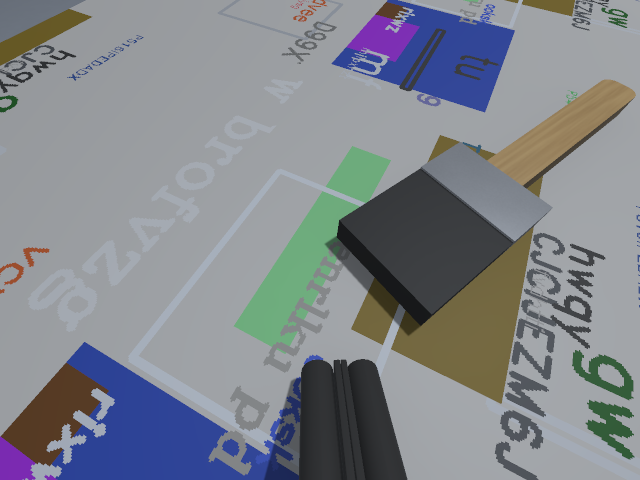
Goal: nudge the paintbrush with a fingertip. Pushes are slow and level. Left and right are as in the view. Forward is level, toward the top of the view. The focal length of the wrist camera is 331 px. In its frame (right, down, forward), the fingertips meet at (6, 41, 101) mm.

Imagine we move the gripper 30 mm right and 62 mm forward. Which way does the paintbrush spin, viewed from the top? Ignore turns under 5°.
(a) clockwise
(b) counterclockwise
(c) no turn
a

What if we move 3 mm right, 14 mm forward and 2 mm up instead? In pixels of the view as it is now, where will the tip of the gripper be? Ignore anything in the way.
(346, 329)

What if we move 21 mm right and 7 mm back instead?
(412, 402)
